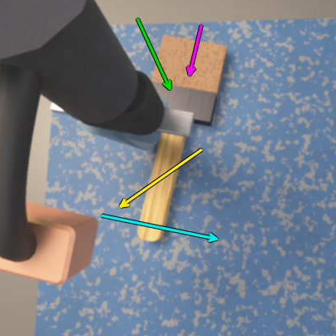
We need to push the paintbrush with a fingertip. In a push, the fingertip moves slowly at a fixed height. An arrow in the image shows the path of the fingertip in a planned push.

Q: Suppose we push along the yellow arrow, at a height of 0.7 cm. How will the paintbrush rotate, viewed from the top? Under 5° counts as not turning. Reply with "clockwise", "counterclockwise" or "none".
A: clockwise
